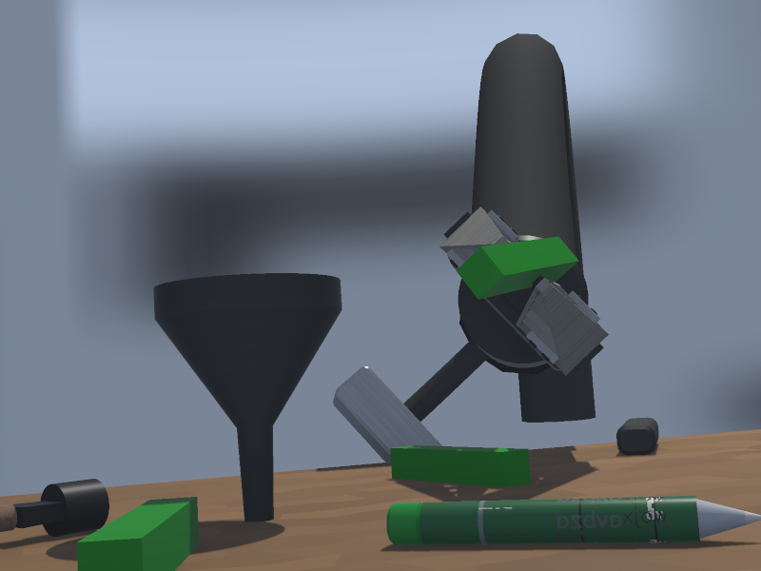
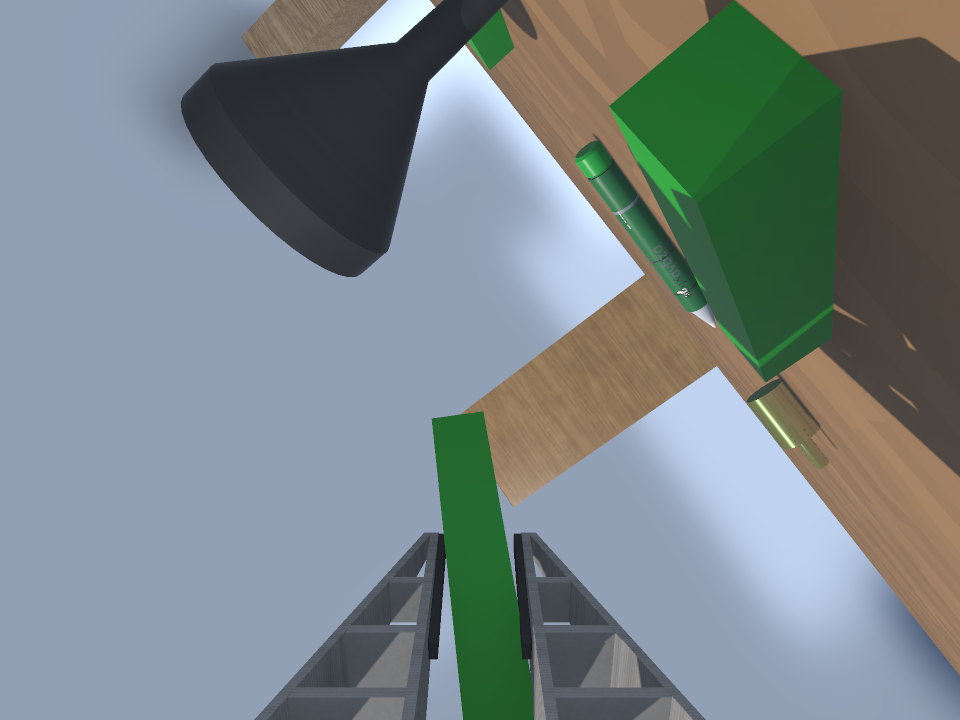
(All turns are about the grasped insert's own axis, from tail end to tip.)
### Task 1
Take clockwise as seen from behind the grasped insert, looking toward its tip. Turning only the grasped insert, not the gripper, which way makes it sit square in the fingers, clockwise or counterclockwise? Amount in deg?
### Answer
clockwise, 3 degrees
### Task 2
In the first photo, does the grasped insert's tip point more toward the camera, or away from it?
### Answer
toward
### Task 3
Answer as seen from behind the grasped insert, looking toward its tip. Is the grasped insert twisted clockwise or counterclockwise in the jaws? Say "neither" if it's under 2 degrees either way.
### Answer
counterclockwise
